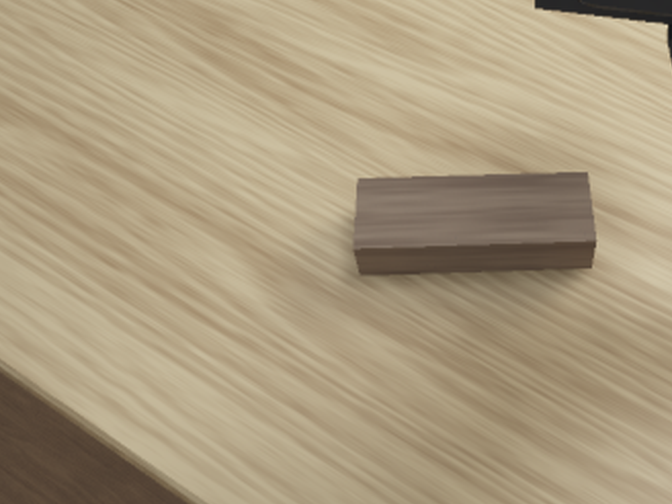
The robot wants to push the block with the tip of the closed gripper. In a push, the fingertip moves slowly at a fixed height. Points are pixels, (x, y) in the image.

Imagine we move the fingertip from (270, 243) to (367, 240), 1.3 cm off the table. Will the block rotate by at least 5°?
No
